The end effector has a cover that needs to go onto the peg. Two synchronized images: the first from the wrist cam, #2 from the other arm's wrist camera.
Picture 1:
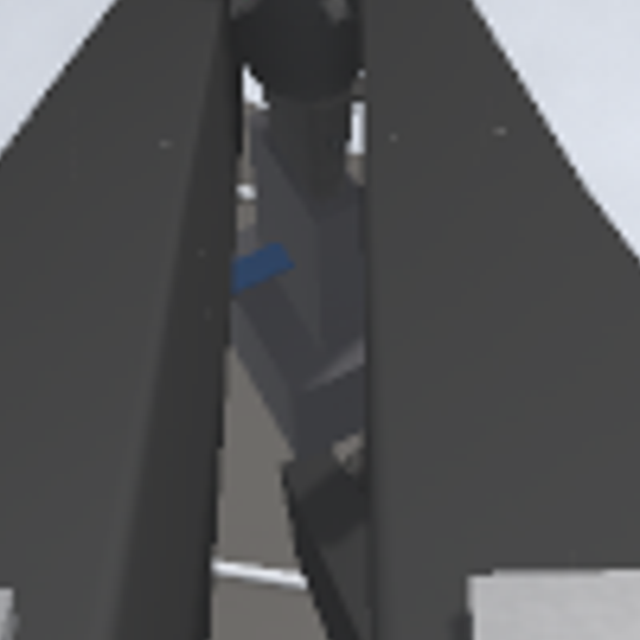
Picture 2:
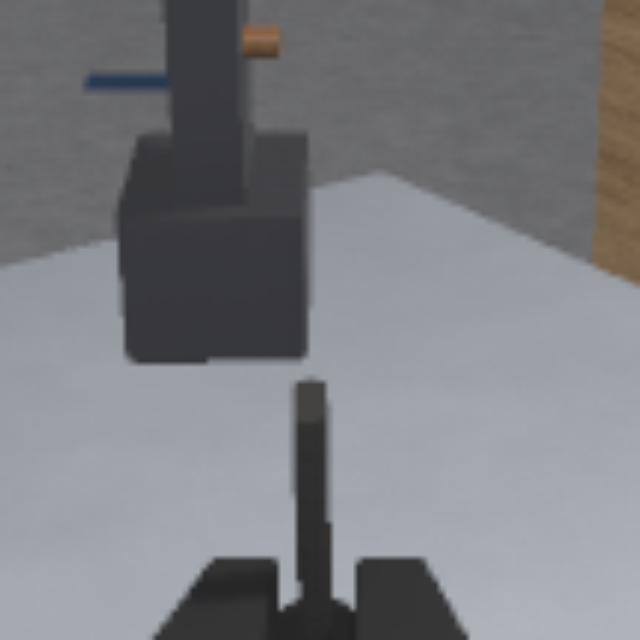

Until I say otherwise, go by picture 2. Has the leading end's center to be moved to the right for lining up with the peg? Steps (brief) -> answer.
Leading end at (223, 312), peg at (309, 400)
Gap along the axis ≈ 7.7 mm
Pushed straight on, it lands at (227, 398)
Its miss has a component of 81.8 px to the left
Scale that way ≈ 12.34 px/mm
Offset = 81.8 / 12.34 = 6.6 mm
Answer: yes
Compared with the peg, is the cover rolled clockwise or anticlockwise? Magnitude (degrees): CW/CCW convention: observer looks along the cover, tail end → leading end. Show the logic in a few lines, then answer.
Across its leading end, its midline runs from (137, 313) to (309, 311)
Matched to the peg, that would run from (137, 313) to (309, 311)
So it's rolled about 0°
Answer: 0 deg
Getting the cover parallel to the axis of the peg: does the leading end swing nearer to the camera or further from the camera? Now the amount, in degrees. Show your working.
If it were straight, the cover would be seen about 65° from end-on
It's seen about 65° from end-on
Its tail end leans 65 - 65 = 0°
Answer: 0 deg
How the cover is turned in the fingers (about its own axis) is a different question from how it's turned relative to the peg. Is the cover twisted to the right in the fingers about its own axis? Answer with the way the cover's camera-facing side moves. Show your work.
Across its leading end, its midline runs from (137, 313) to (309, 311)
Square in the fingers, that would run from (150, 297) to (299, 328)
So it's rolled about 27° to the right
Answer: yes
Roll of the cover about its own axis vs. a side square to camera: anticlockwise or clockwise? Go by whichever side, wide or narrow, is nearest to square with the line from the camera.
clockwise
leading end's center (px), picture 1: (318, 358)
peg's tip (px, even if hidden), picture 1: (382, 377)
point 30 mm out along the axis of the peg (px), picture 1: (379, 198)
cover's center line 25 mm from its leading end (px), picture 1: (309, 205)
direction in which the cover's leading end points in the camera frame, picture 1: [0.01, 0.70, 0.71]
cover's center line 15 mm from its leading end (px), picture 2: (214, 135)
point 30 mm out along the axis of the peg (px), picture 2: (299, 44)
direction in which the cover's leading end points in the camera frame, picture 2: [0.01, 0.88, 0.47]
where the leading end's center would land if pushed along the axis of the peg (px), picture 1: (320, 400)
